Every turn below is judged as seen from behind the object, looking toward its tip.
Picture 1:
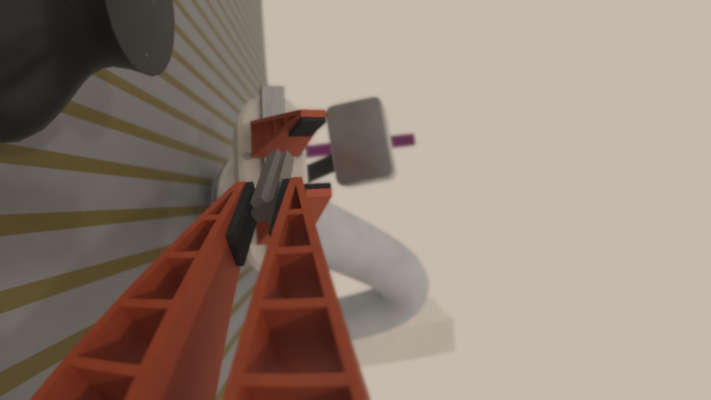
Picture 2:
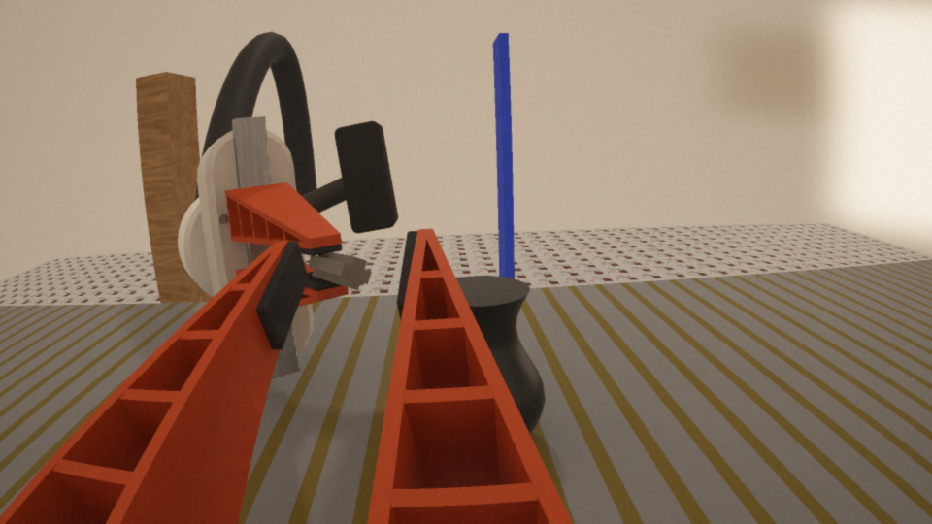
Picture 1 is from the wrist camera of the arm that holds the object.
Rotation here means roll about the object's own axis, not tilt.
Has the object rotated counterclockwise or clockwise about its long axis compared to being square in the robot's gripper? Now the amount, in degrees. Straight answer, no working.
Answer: 27° counterclockwise
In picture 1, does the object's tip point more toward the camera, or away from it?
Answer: away
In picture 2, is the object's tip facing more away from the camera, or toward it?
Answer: toward
